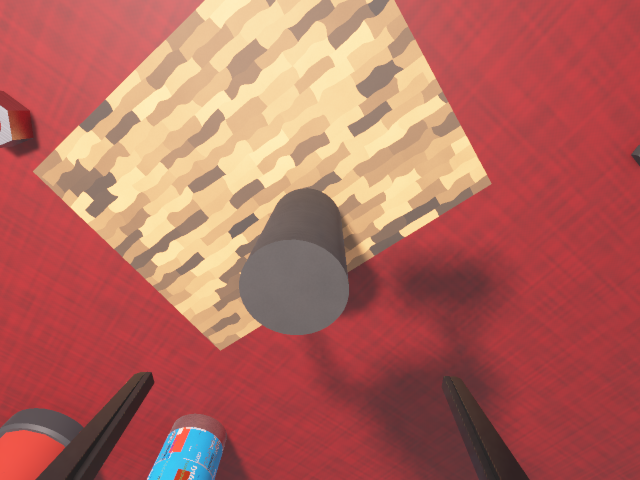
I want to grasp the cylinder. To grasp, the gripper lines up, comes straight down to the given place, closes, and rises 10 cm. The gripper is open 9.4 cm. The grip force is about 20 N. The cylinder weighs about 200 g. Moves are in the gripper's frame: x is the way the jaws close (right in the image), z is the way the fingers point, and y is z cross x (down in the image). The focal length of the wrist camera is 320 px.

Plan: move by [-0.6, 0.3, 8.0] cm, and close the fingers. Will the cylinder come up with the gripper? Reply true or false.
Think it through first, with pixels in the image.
Open fingertips: [216, 270] and [384, 271]
Their height above the table: 7.5 cm
Way in: clear.
The fingers overlap it by 2.5 cm from their tips.
Width at the pads: 5.2 cm
Once gripped, the pads press on it head-on.
Weight: about 200 g
Center of mass: [301, 248], 0.3 cm horizontally from the middle of where it's gripped
The pads can hold that.
Answer: true
